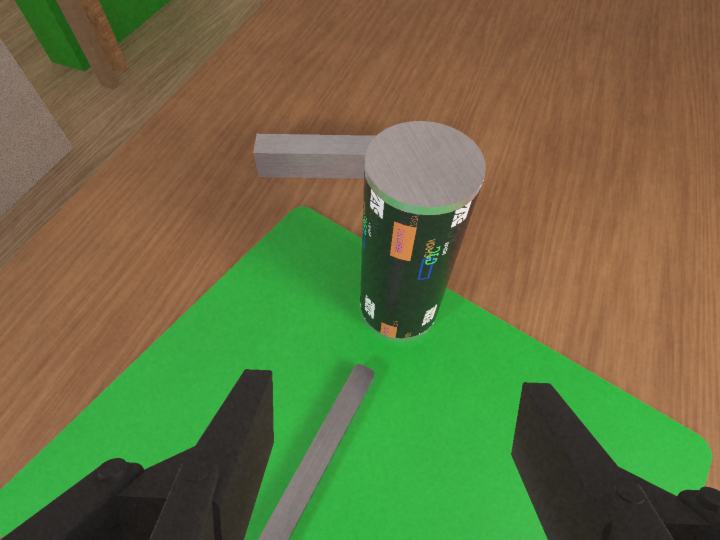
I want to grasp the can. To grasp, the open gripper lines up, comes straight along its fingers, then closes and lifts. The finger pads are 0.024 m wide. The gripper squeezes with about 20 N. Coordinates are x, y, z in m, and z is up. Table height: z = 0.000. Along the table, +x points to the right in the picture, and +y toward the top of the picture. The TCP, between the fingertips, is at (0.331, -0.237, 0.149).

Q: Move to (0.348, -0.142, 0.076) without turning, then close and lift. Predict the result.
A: It's held firmly, and lifts cleanly.

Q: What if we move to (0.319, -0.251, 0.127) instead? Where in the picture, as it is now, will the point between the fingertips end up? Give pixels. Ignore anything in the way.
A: (349, 480)

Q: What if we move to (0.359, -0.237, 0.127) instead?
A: (476, 433)

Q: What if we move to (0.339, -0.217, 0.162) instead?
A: (425, 326)

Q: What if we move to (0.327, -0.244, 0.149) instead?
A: (380, 440)
